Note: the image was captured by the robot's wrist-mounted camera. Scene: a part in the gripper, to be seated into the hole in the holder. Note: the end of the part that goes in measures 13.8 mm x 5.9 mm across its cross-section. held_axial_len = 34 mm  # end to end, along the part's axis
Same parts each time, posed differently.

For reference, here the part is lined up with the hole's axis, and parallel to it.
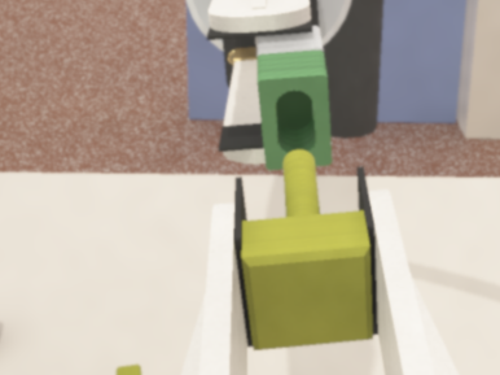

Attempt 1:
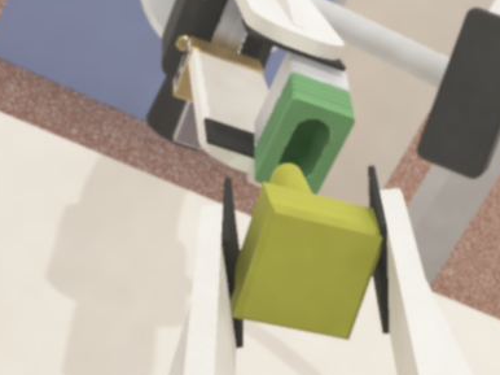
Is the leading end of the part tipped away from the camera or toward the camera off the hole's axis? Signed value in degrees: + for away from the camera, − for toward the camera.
14
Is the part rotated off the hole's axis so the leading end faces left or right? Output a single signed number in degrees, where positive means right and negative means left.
-8
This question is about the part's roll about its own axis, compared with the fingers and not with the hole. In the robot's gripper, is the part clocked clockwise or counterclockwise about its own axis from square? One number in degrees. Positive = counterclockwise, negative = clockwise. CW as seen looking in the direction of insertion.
-22
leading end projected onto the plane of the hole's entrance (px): (277, 142)

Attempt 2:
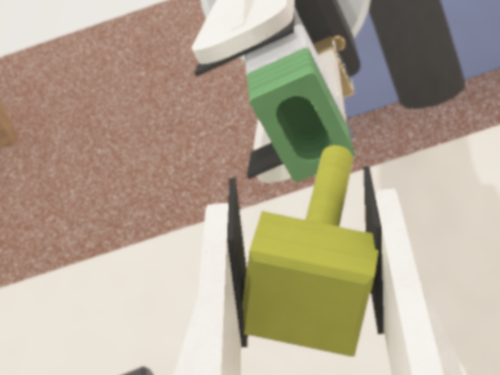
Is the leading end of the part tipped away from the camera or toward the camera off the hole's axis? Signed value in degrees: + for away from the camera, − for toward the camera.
-4
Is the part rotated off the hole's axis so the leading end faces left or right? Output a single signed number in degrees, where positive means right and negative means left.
17
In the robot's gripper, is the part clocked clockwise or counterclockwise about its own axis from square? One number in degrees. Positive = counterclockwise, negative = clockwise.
-10
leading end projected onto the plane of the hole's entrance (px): (325, 132)

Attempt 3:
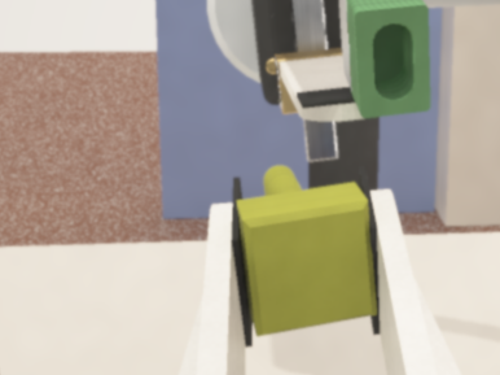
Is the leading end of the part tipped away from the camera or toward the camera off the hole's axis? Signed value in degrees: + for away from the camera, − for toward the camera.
9
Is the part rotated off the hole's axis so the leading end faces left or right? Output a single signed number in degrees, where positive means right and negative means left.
-7
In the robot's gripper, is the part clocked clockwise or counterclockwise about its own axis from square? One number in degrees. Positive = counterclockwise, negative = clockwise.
1
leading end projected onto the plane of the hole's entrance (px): (277, 175)
